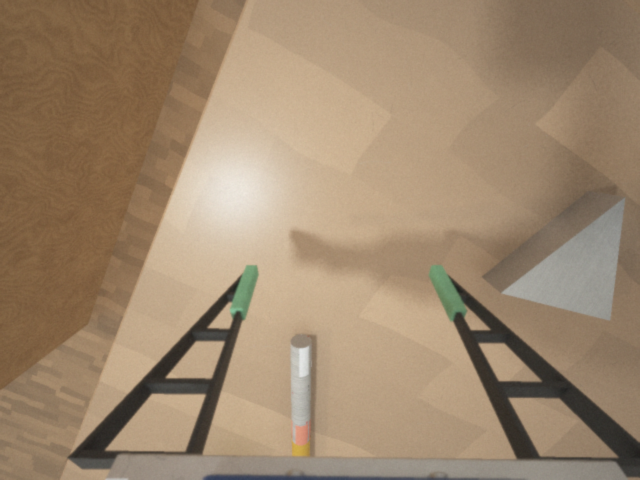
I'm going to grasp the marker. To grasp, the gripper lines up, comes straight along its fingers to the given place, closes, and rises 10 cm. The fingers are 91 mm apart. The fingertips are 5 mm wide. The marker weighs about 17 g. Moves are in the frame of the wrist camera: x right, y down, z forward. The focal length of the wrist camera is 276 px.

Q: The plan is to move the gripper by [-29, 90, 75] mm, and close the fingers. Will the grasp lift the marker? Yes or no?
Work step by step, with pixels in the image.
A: Open fingertips: [242, 371] and [355, 372]
Their height above the table: 4 mm
Way in: clear.
The fingers overlap it by 13 mm from their tips.
Width at the pads: 15 mm
Once gripped, the pads press on it head-on.
Weight: about 17 g
Center of mass: [301, 410]
The pads can hold that.
Answer: Yes
